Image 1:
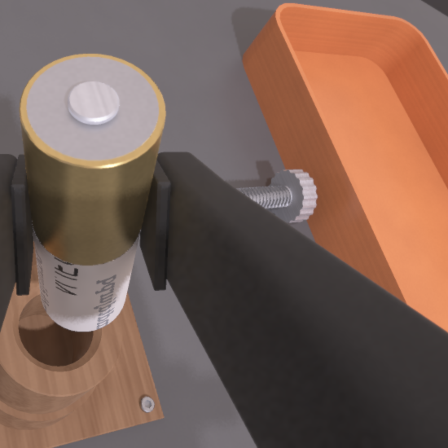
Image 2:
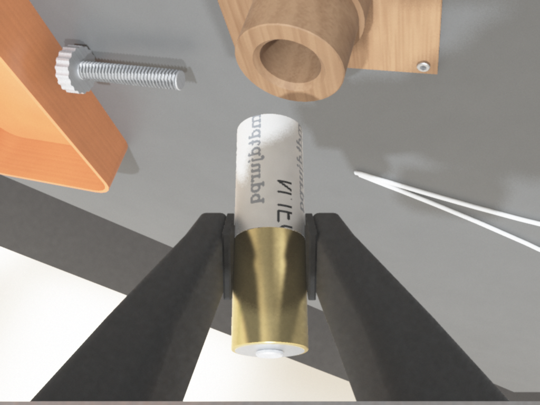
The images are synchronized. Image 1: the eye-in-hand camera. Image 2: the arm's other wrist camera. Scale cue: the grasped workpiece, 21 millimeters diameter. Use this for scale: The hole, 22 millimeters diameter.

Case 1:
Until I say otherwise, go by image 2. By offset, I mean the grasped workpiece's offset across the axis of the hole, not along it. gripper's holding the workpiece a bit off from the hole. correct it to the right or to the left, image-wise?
to the left
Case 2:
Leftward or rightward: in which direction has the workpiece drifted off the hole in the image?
Rightward
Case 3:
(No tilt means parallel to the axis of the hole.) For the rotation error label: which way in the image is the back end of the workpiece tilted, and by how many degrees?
Right, 15.6°
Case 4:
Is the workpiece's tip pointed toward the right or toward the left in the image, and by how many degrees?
Toward the left, 15.6°
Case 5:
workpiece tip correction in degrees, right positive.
15.6
